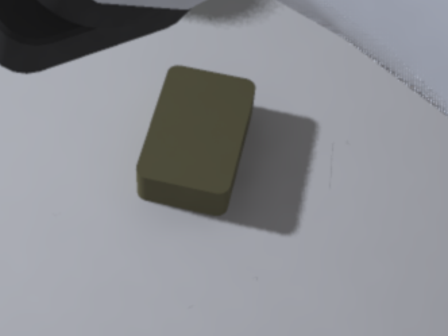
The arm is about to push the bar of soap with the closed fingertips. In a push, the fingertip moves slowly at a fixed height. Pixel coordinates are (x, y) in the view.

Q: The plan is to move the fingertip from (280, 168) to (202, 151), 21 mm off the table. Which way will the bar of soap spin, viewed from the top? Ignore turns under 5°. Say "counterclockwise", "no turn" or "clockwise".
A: clockwise
